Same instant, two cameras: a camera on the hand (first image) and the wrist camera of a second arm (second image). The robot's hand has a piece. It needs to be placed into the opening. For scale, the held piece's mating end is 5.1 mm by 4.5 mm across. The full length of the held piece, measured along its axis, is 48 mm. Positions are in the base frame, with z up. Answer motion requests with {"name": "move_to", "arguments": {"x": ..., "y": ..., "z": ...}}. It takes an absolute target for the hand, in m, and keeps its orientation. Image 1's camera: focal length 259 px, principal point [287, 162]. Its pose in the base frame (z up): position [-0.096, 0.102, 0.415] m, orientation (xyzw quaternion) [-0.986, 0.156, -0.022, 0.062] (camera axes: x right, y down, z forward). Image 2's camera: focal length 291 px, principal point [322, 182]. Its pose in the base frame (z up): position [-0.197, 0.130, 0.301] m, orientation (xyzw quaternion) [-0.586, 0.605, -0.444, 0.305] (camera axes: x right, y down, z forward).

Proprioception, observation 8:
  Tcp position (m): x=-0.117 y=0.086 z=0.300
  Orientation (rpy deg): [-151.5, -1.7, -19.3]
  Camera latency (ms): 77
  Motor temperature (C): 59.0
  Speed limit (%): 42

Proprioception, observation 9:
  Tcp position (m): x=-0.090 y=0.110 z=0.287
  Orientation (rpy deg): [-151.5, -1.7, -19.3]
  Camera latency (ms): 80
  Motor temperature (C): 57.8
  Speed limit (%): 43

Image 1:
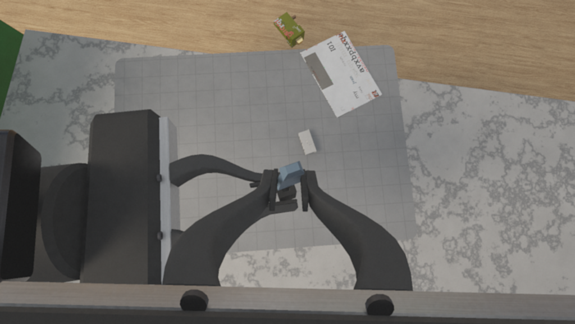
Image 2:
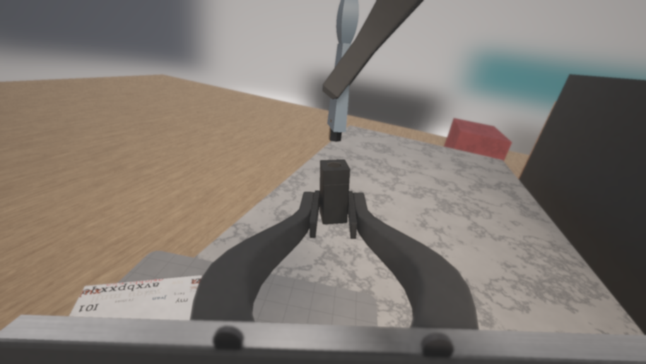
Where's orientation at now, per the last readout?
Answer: [-151.5, -1.7, -19.3]
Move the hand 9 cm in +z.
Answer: {"name": "move_to", "arguments": {"x": -0.090, "y": 0.110, "z": 0.377}}
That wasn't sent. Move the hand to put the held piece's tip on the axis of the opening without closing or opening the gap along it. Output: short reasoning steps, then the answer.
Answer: Now at x=-0.090 y=0.110 z=0.287
Move by x=-0.002 y=0.000 z=0.000
x: -0.090 - 0.002 = -0.092
y: 0.110 + 0.000 = 0.110
z: 0.287 + 0.000 = 0.287
So: {"name": "move_to", "arguments": {"x": -0.092, "y": 0.110, "z": 0.287}}
